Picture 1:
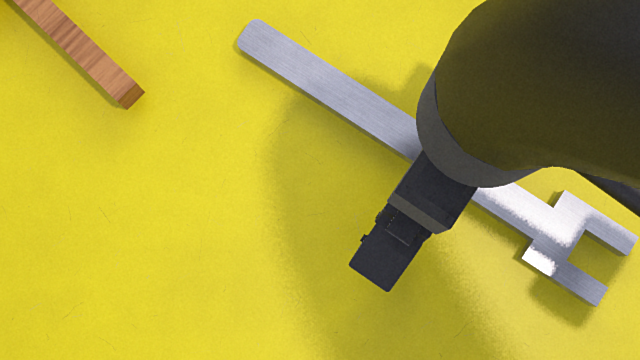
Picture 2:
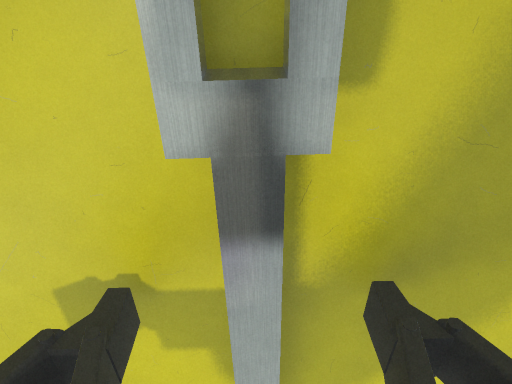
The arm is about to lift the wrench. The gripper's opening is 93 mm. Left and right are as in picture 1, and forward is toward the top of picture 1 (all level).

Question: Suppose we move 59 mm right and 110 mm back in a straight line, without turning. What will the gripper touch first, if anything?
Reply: The wrench
